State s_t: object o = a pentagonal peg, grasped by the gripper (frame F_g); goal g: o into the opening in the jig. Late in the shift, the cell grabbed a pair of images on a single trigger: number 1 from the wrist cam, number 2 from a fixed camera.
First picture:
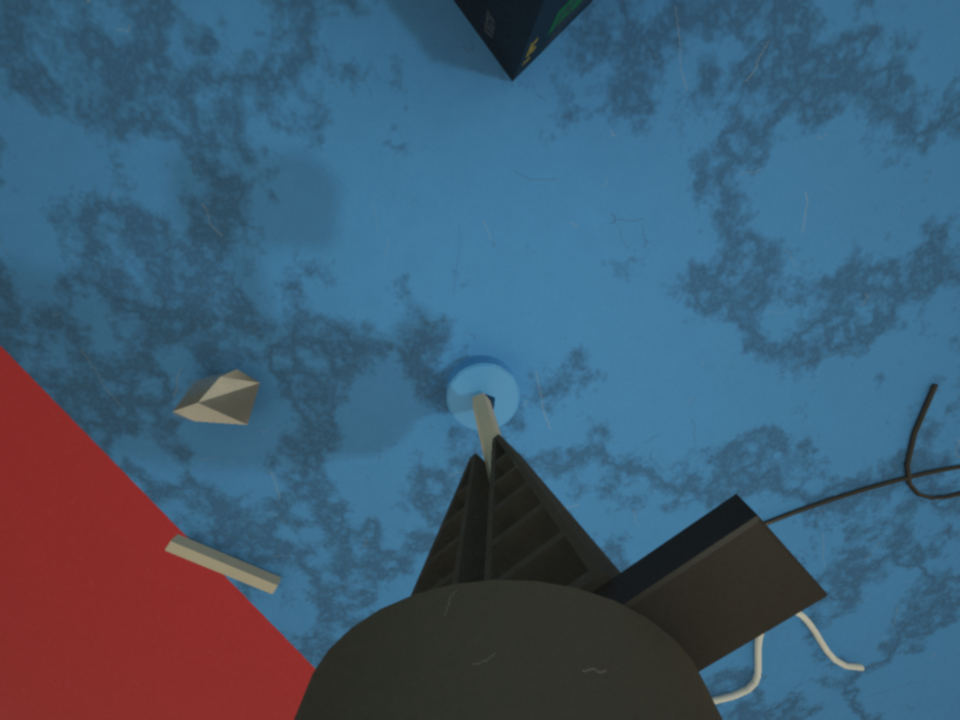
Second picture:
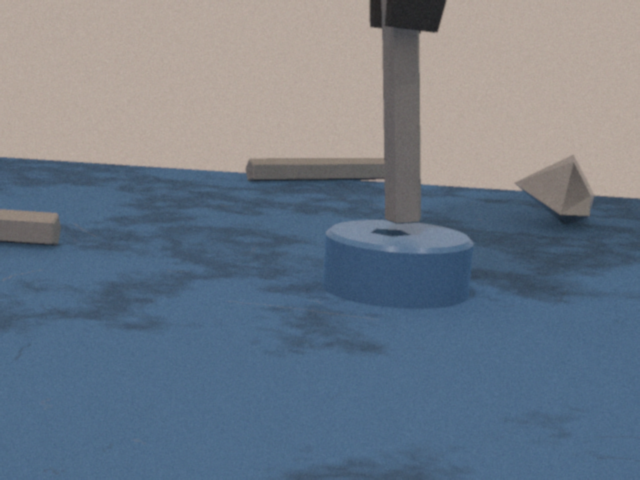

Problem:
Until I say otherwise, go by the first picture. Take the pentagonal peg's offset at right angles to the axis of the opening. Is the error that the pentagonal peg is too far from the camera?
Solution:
No
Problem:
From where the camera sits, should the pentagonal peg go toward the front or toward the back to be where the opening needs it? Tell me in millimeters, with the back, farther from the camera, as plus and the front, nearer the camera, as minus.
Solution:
+2.9 mm
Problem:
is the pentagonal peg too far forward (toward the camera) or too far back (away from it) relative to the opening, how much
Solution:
too far forward, 2.9 mm
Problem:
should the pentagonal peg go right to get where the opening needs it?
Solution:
yes
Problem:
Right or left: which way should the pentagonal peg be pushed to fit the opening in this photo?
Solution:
It should be pushed to the right.
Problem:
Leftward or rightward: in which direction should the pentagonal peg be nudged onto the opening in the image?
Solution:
Rightward
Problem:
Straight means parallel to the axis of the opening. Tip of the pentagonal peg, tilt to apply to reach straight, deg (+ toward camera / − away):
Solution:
-5°
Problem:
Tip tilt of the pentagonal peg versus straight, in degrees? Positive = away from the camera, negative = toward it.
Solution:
-5°
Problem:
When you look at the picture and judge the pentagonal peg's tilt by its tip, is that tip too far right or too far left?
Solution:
The tip is too far left.
